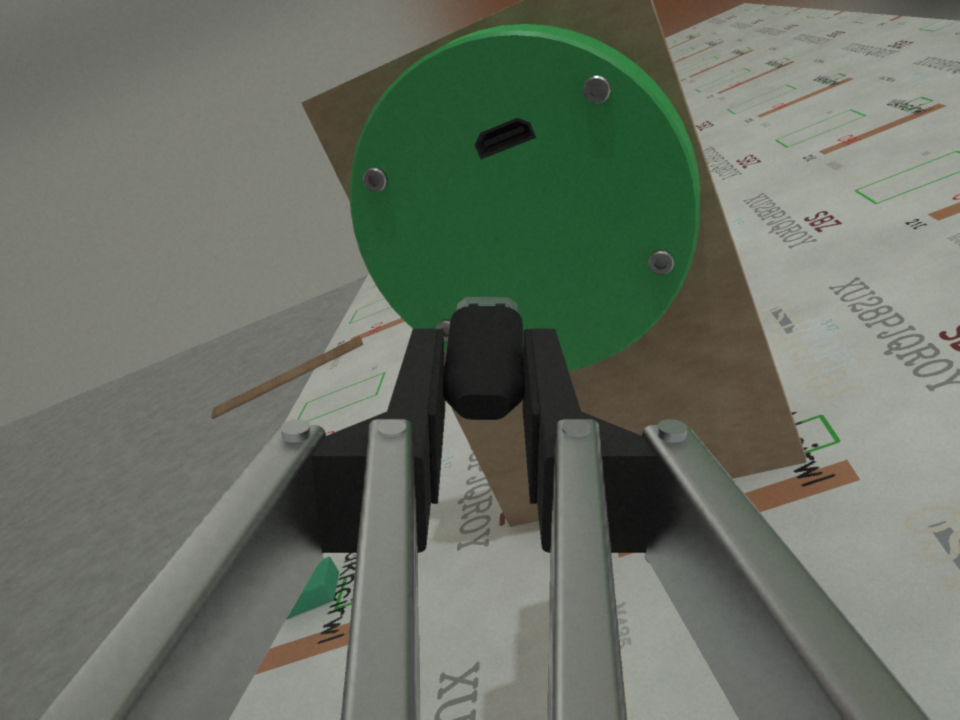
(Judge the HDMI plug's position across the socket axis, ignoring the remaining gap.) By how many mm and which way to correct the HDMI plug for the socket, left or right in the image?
4.6 mm left
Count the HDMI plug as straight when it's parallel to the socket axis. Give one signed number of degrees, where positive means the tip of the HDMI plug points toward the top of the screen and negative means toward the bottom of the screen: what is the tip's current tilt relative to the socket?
2
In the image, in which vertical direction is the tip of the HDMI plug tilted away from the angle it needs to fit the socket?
Up
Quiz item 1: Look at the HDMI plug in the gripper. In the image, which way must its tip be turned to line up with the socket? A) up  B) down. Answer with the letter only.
B
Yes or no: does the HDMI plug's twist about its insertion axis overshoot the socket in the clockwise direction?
Yes
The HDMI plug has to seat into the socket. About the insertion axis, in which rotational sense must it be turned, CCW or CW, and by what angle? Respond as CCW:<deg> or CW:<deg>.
CCW:24
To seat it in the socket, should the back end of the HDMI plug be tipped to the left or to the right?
left
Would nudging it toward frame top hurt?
No
